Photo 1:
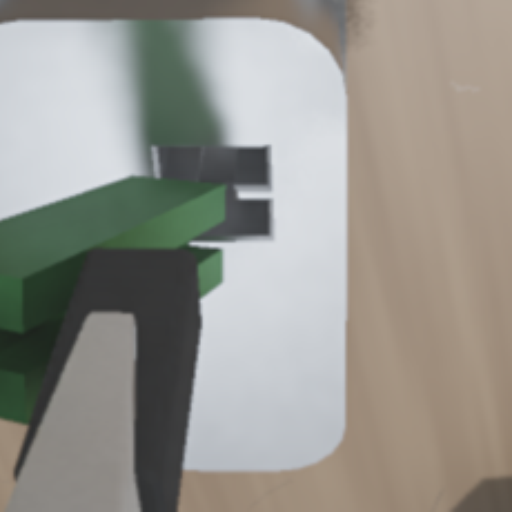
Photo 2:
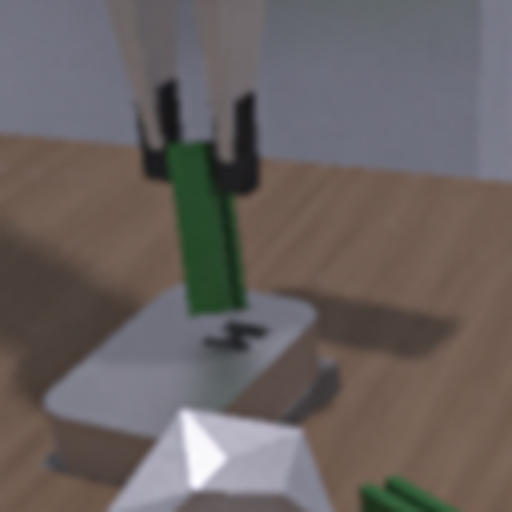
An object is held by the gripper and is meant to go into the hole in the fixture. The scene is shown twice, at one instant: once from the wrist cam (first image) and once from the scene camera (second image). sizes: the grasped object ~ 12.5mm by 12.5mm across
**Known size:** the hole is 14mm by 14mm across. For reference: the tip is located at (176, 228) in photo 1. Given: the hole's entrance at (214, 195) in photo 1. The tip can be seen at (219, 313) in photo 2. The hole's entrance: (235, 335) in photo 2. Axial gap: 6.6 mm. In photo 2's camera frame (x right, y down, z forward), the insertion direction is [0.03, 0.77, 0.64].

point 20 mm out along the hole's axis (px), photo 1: (202, 293)
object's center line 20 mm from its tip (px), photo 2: (210, 243)
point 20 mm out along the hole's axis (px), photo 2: (227, 273)
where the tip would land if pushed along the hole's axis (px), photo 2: (221, 334)
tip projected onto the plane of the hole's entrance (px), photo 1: (182, 199)

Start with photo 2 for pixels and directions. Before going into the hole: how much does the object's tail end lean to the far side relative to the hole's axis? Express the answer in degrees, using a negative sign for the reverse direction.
28

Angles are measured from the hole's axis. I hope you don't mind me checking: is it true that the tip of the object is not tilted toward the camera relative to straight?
No

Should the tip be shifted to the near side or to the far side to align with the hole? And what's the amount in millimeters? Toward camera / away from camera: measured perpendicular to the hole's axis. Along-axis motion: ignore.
1.9 mm to the near side

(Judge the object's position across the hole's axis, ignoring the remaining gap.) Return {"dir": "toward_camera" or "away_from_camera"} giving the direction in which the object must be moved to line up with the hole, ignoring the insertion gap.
{"dir": "toward_camera"}

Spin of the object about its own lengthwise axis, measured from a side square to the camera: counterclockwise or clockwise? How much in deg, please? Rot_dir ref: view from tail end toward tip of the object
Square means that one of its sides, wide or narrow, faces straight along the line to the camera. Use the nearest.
Can't tell exactly from this view: probably between 54 deg clockwise and 7 deg clockwise. A closer look or another angle would help.

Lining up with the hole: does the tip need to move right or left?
right

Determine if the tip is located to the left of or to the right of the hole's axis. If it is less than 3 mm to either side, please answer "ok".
left

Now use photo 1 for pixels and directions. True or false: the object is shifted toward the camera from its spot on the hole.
False

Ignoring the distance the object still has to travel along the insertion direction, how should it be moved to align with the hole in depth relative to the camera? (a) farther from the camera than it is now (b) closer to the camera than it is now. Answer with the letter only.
b
